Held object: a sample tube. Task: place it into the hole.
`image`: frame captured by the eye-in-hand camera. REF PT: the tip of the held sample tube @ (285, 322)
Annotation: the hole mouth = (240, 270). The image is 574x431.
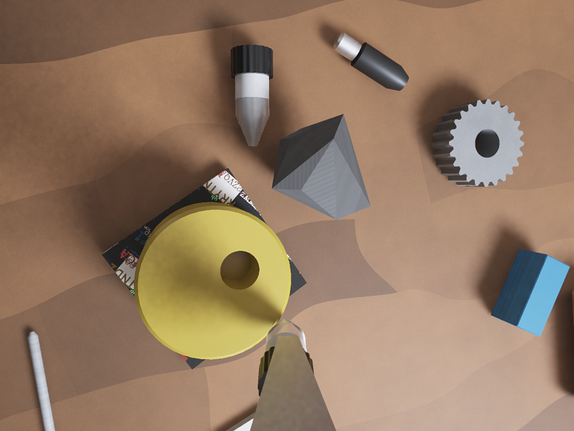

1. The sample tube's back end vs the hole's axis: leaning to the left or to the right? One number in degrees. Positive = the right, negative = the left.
-13
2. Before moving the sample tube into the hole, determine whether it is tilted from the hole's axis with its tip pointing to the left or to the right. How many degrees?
right, 13°
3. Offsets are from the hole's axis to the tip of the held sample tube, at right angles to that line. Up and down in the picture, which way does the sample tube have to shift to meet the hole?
Up
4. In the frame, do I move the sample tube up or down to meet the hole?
up
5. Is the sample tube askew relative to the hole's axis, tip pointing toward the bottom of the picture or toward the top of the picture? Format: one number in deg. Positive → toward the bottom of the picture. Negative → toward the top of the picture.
-12
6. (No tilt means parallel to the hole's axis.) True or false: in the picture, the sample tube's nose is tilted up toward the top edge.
True
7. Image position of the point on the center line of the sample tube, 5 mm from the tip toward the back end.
(285, 327)
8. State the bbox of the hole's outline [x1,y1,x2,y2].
[220, 250, 259, 289]
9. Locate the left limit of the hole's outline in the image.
(220, 271)
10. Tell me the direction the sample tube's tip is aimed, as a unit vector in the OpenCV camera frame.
[-0.01, -0.28, 0.96]
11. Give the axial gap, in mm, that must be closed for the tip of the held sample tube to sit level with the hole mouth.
Can't tell exactly from nearly end-on: roughly 0 to 10 mm. A side view would settle it.
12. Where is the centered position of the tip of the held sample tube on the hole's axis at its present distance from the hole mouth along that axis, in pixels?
(240, 270)
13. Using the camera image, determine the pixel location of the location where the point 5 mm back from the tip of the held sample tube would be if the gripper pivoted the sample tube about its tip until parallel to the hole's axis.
(288, 325)
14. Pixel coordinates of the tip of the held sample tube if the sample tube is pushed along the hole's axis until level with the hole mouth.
(284, 321)
